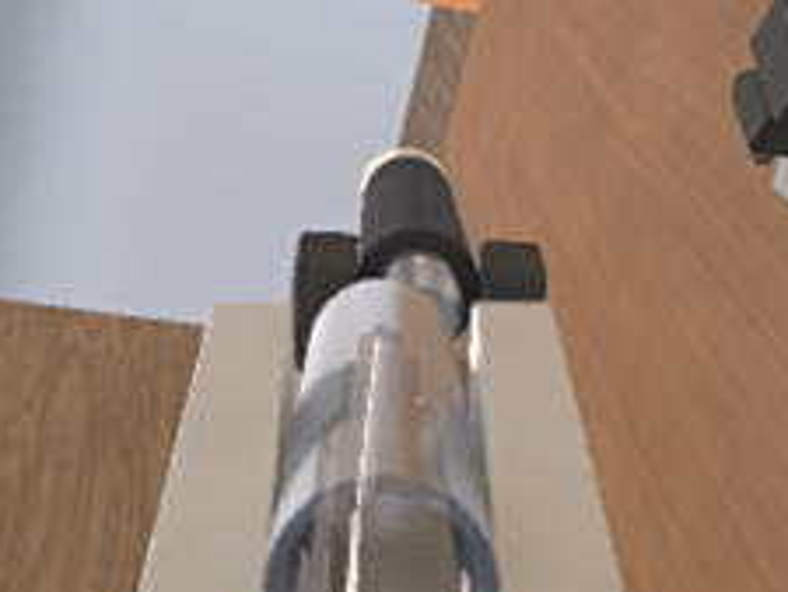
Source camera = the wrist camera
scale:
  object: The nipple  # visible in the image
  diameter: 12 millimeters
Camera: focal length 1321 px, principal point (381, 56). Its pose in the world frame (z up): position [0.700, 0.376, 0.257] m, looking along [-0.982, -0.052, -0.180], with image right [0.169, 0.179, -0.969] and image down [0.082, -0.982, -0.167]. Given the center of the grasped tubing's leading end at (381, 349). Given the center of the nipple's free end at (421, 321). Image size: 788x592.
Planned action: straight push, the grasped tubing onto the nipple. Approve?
No. Move the grasped tubing 0.0053 m to the right and 0.0075 m toward the bottom of the picture. Then guide it straight on.

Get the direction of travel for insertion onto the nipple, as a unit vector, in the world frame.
[-0.99, 0.00, -0.17]

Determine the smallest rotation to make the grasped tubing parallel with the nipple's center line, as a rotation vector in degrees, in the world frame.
[0, 0, 0]
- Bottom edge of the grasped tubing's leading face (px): (381, 420)
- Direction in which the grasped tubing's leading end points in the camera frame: [0.00, -0.05, 1.00]
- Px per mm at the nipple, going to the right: 7.6

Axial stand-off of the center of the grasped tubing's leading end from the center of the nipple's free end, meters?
Can't tell exactly from nearly end-on: about 0.0370 to 0.0560 m. A look from the side would help.
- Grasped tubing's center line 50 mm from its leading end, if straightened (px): (381, 565)
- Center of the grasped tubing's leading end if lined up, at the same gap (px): (433, 422)
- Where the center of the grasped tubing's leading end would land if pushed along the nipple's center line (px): (381, 265)
